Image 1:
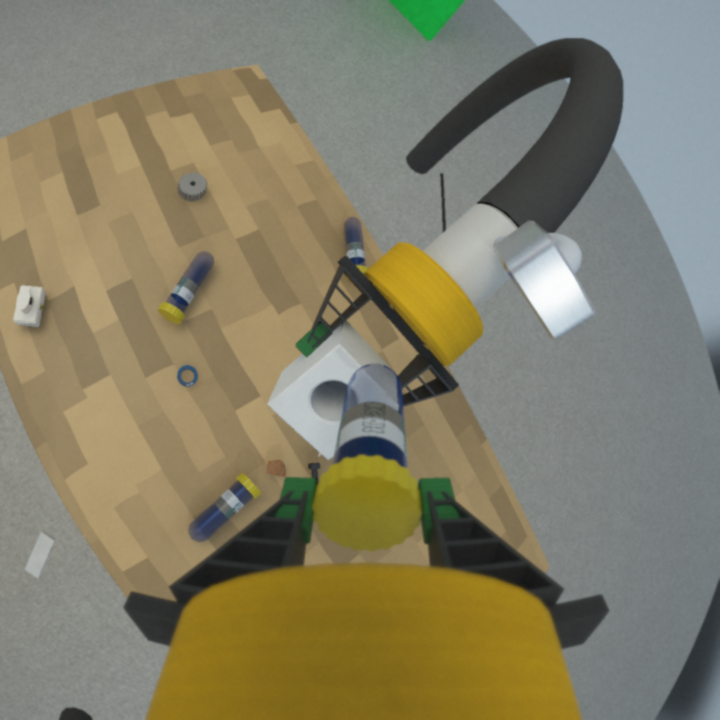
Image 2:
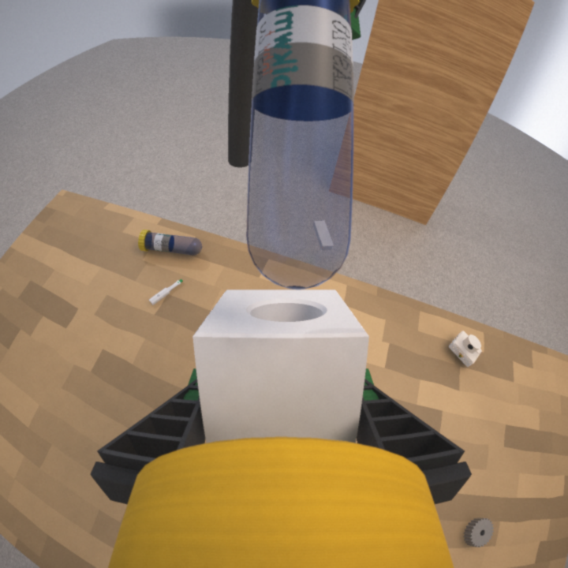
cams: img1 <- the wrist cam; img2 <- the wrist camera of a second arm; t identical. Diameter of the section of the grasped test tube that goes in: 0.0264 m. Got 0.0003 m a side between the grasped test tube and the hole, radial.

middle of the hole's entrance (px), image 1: [333, 402]
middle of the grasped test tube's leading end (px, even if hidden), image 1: [375, 379]
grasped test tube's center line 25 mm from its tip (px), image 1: [373, 402]
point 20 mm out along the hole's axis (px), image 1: [330, 421]
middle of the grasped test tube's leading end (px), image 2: [296, 287]
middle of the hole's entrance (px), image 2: [286, 308]
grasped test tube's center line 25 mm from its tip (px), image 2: [300, 190]
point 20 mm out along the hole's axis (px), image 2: [286, 254]
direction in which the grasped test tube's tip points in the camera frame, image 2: [-0.03, 0.98, 0.18]
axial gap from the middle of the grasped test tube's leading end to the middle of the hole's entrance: 15.3 mm
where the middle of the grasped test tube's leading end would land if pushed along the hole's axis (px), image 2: [295, 342]
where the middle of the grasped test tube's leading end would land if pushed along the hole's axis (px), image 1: [374, 366]

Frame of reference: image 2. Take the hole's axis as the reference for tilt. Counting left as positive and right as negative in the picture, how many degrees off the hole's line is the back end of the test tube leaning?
-2°

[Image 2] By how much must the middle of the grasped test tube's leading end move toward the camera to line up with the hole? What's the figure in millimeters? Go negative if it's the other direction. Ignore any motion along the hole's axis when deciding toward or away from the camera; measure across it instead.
-32.2

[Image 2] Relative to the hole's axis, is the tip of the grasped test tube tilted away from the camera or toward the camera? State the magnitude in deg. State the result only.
toward, 1°
